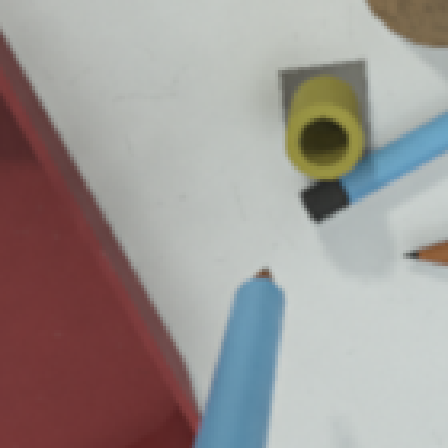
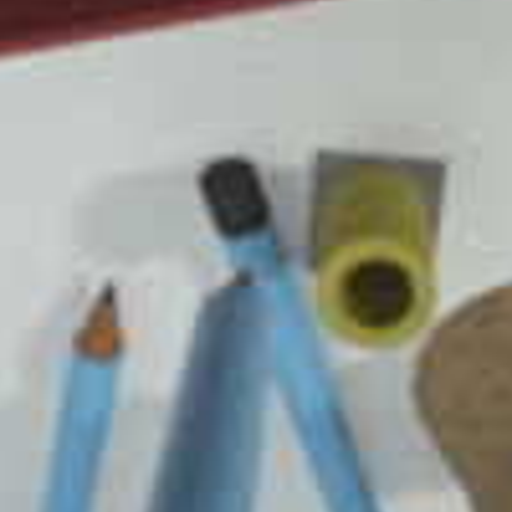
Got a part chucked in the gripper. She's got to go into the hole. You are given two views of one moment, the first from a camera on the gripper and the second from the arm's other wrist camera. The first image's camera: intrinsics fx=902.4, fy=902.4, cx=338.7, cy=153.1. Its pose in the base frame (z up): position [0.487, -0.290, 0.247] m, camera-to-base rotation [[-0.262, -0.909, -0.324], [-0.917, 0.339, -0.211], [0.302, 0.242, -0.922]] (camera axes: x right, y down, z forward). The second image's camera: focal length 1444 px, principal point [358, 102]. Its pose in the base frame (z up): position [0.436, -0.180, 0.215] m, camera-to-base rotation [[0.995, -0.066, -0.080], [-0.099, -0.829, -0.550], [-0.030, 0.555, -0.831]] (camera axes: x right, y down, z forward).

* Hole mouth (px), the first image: [323, 142]
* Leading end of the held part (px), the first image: [265, 268]
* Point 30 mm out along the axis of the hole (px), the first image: [321, 179]
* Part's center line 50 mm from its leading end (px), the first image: [243, 386]
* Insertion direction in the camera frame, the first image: [0.00, -0.28, 0.96]
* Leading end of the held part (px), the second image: [245, 272]
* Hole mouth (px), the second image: [377, 294]
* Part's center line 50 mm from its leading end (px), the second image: [210, 456]
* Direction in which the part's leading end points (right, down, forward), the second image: [0.00, -0.28, 0.96]
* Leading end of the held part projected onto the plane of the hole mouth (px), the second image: [259, 200]
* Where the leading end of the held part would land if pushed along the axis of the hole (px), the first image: [274, 222]

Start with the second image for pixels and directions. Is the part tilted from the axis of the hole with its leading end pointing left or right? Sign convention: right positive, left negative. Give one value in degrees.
0.0

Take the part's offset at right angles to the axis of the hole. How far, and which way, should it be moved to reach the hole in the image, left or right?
20.0 mm right

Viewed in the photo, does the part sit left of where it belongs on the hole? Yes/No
Yes

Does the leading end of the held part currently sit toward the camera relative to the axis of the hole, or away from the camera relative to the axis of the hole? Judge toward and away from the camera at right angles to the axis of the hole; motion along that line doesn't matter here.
Toward

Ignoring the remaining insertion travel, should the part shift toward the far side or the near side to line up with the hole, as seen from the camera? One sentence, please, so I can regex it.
It should shift toward the far side.

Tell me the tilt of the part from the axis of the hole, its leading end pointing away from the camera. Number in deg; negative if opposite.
0.0

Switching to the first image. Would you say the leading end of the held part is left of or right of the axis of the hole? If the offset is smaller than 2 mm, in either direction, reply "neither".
Left

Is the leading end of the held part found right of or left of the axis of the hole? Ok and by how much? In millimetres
Left, 9.4 mm
